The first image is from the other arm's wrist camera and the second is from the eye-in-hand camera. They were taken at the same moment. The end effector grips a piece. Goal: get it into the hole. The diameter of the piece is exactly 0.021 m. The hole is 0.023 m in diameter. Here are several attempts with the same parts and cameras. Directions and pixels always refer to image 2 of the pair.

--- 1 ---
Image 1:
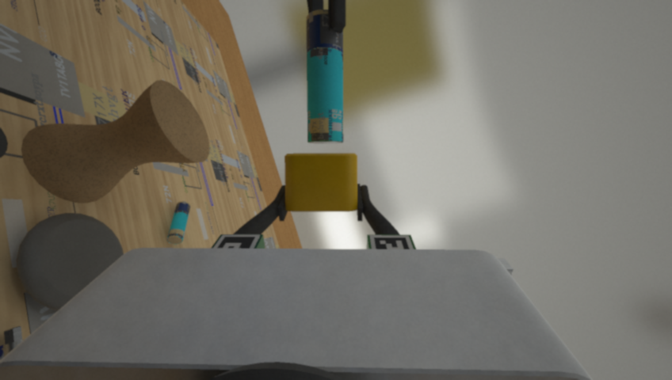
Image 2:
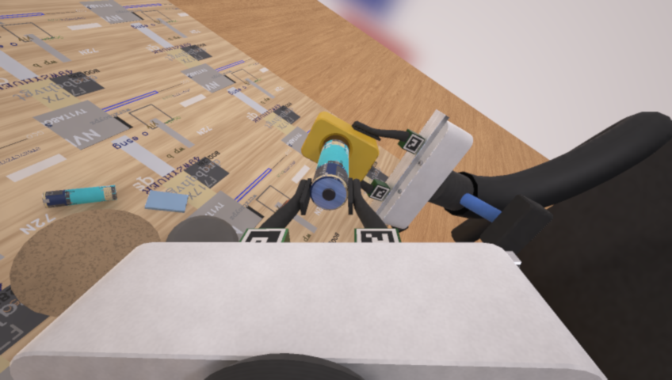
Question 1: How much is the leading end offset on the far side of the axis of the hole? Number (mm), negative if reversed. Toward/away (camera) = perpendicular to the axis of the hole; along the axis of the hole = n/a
0.0

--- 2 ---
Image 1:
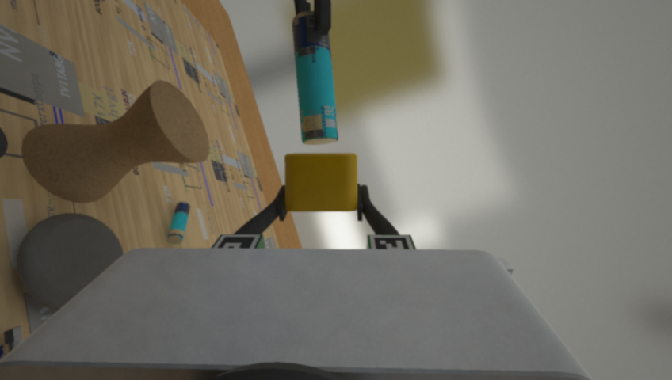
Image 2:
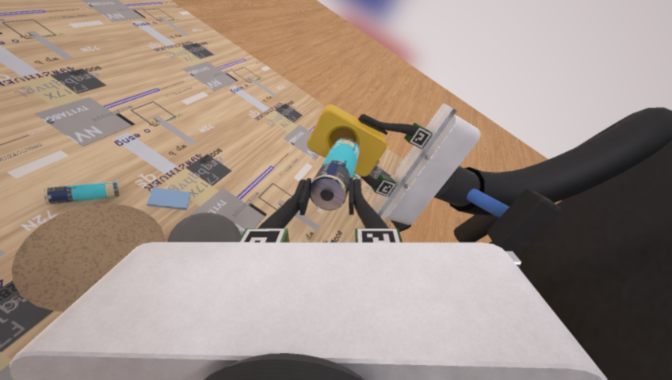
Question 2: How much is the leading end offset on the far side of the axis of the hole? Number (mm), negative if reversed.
4.3

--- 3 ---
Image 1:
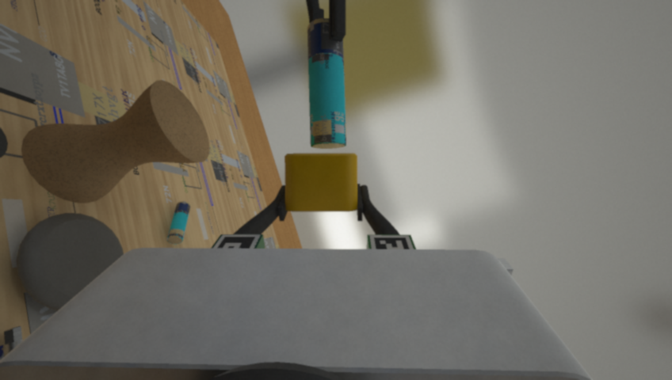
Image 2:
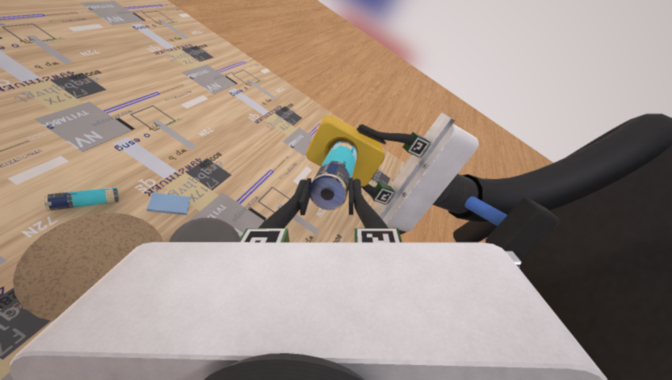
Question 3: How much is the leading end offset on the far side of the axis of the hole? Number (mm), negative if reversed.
-1.1

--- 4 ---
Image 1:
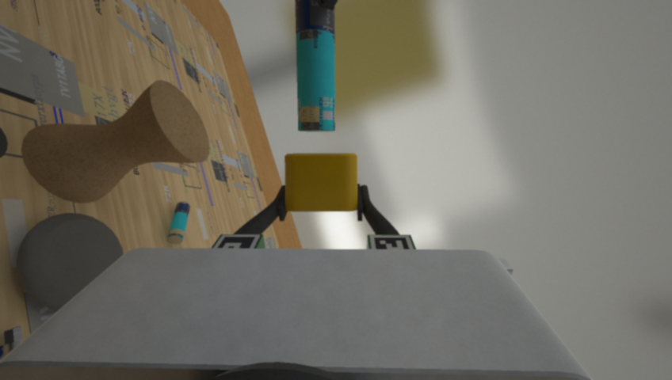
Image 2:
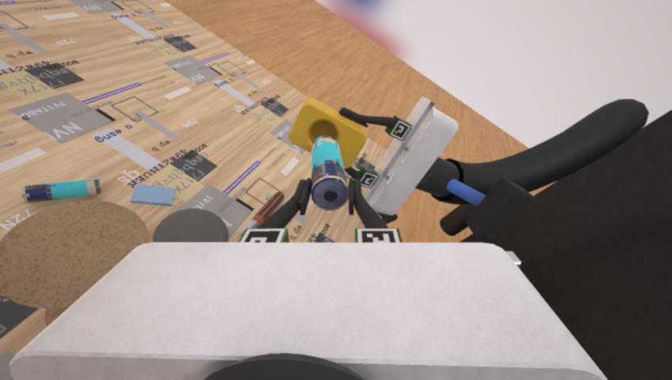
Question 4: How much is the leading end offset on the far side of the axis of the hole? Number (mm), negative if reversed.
5.9
